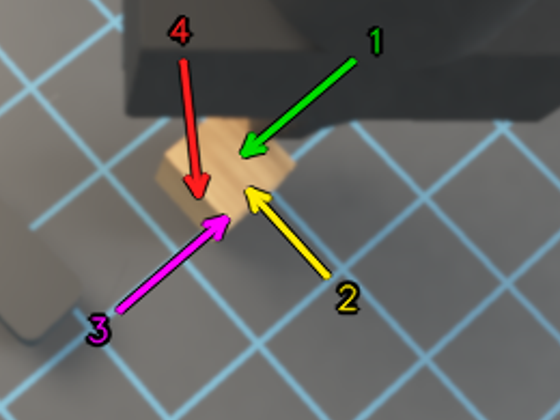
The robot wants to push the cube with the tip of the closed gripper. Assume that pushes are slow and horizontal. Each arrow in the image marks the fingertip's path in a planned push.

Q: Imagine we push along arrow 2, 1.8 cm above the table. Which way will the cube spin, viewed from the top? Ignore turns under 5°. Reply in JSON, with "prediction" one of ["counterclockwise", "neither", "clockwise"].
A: {"prediction": "neither"}
